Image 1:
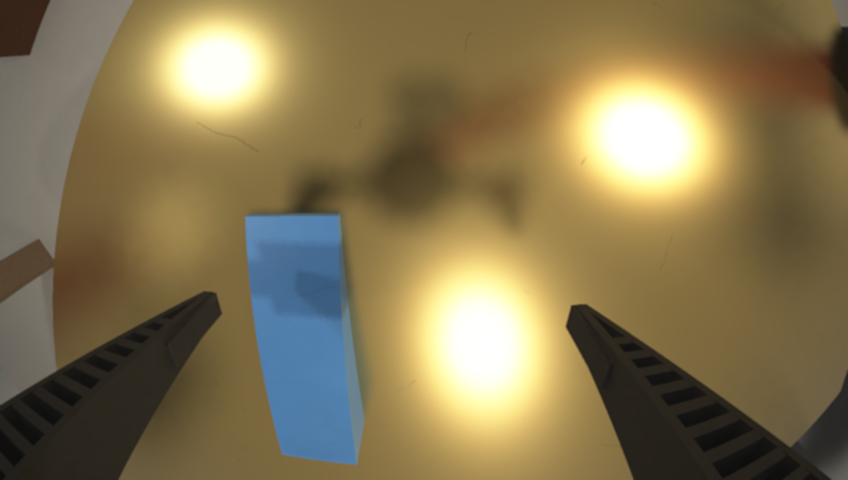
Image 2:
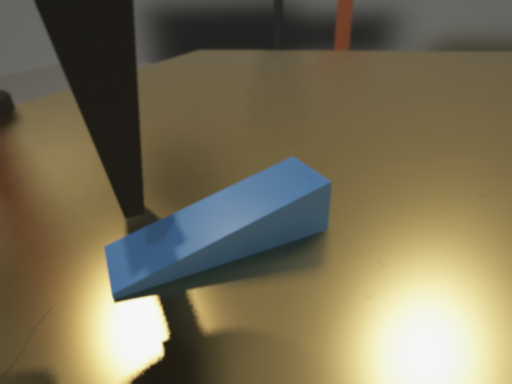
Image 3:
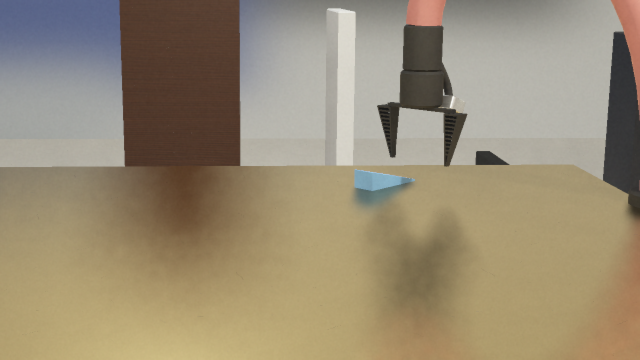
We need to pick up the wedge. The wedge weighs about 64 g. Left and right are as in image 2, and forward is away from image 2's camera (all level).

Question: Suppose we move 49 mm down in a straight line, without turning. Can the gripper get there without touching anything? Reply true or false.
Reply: false
